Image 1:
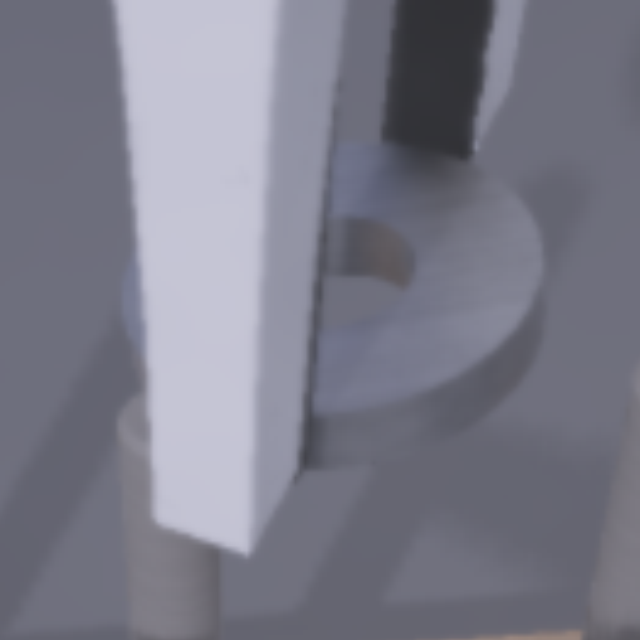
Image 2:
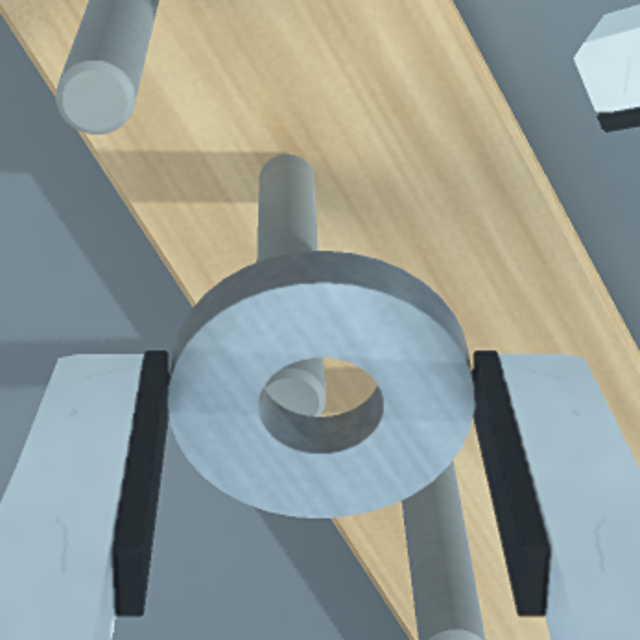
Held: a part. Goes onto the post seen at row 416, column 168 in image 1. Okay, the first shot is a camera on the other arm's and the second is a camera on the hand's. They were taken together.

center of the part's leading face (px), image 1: [337, 329]
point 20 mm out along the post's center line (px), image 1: [159, 173]
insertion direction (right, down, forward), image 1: [0.04, 0.62, 0.78]
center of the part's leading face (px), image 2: [320, 370]
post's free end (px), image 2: [289, 403]
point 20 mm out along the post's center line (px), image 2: [291, 541]
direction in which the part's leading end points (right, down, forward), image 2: [0.01, -0.53, 0.85]
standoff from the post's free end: 14.2 mm
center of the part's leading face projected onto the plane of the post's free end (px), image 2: [316, 285]
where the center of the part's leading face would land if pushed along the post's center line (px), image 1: [329, 495]

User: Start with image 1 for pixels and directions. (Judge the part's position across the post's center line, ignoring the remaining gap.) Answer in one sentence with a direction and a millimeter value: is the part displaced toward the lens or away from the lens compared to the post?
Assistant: It is displaced 6.7 mm toward the lens.

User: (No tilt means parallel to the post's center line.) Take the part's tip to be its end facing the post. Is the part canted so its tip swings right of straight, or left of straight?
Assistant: Right

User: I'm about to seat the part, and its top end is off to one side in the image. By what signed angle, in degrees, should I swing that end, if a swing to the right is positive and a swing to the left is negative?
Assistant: 8°

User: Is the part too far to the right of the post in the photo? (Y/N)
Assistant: Y

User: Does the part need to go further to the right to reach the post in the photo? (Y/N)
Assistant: N

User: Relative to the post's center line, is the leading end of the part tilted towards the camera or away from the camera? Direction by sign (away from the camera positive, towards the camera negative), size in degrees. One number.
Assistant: -4

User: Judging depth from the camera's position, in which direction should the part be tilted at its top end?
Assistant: Toward the camera's position

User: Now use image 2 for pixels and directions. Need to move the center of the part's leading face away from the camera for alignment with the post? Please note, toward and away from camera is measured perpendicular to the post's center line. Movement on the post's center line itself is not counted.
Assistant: yes

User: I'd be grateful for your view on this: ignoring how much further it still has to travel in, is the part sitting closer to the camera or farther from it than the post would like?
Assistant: closer
